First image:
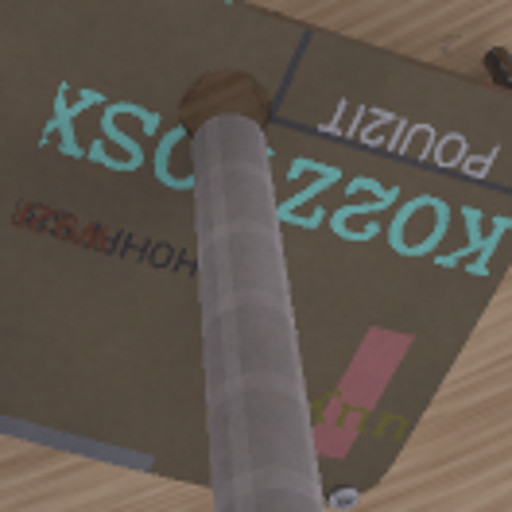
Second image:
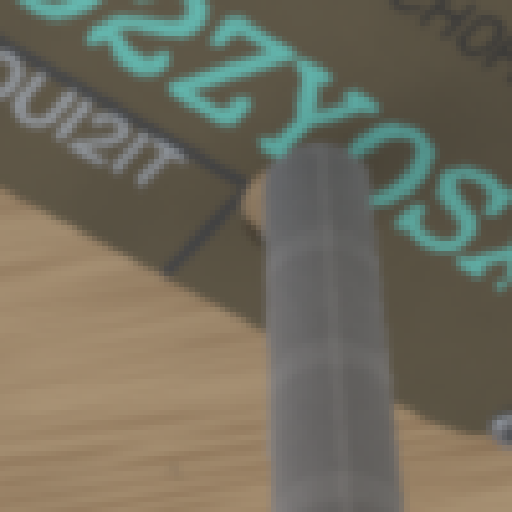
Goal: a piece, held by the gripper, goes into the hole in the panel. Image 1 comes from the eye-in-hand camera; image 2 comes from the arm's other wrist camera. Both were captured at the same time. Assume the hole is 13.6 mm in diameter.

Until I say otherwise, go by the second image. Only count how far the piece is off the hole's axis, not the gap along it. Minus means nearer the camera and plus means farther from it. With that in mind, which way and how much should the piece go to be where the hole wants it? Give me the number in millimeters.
+5 mm
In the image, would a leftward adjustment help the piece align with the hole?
Yes
